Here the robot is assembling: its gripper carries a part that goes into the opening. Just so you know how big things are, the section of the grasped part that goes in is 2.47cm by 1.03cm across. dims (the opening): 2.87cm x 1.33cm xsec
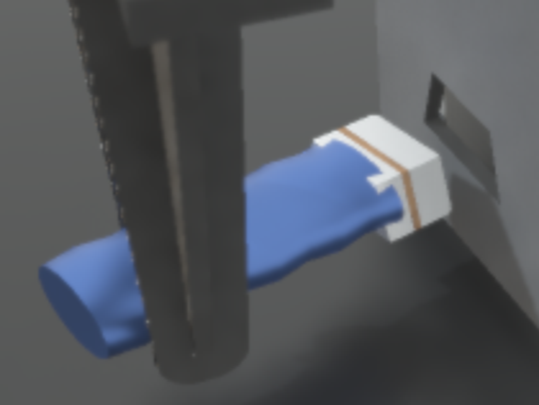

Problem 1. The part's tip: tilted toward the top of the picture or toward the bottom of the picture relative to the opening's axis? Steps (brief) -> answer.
Tip at x=409, y=158
50 mm back along its center line: x=159, y=271
If it were straight, that would be at x=137, y=246
The difference has a component of 30.5 px toward the bottom of the picture
At about 6.17 px/mm, that's 30.5 / 6.17 = 4.9 mm
Its tail end leans asin(4.9 / 50) = 6° that way, so its tip points toward the top of the picture
Answer: Up
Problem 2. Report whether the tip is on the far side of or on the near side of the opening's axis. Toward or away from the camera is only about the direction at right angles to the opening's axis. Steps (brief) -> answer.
Tip at x=409, y=158, opening at x=460, y=131
Gap along the axis ≈ 8.4 mm
Pushed straight in, it lands at x=450, y=144
Its miss has a component of 13.1 px to the far side
Scale that way ≈ 2.14 px/mm
Offset = 13.1 / 2.14 = 6.1 mm
Answer: Far side
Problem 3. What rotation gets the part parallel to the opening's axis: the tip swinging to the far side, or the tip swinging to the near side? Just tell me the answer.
Near side
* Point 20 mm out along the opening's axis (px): x=357, y=164
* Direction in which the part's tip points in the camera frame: [0.76, -0.34, 0.56]
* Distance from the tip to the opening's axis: 6.3 mm
